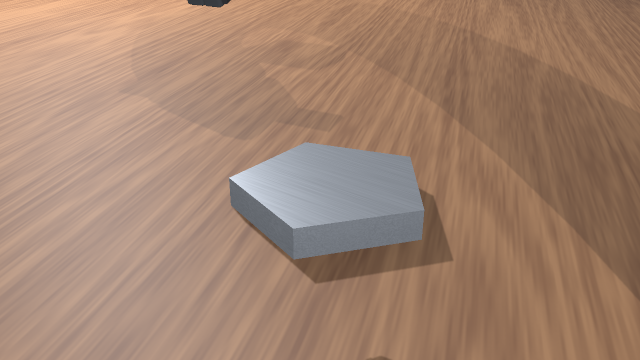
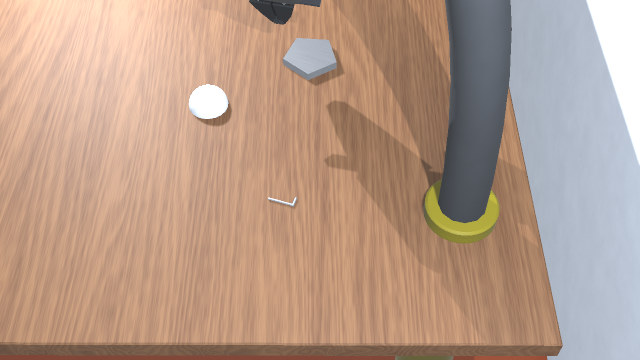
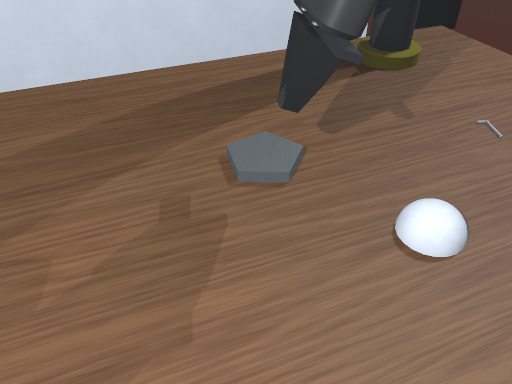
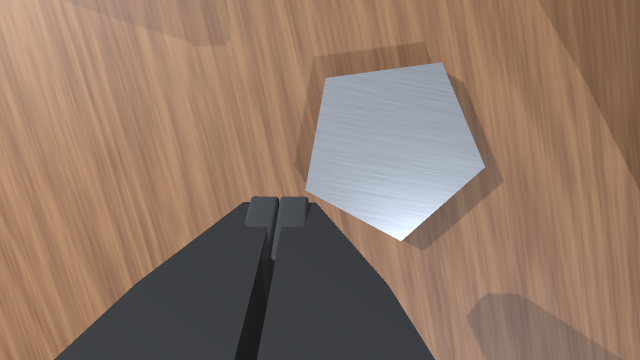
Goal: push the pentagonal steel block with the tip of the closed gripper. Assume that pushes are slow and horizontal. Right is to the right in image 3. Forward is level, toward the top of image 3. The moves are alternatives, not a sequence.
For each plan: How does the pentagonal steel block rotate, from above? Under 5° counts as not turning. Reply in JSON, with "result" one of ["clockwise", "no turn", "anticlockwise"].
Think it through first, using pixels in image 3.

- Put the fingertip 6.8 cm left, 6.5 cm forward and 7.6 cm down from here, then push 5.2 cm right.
Center of mass: (264, 157)
Path: (215, 144) to (264, 143)
Looking along the push, its line passes 2.7 cm left of the center of mass.
Pushing on the left turns it clockwise.
Answer: {"result": "clockwise"}

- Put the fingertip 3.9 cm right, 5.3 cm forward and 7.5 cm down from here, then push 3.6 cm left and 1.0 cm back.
Center of mass: (264, 157)
Path: (320, 149) to (284, 155)
The line of the push goes through the center of mass.
That leaves almost no lever to turn it.
Answer: {"result": "no turn"}

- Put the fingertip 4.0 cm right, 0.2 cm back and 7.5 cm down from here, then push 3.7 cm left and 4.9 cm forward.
Center of mass: (264, 157)
Path: (329, 181) to (285, 152)
Looking along the push, its line passes 2.2 cm right of the center of mass.
Pushing on the right turns it counterclockwise.
Answer: {"result": "anticlockwise"}
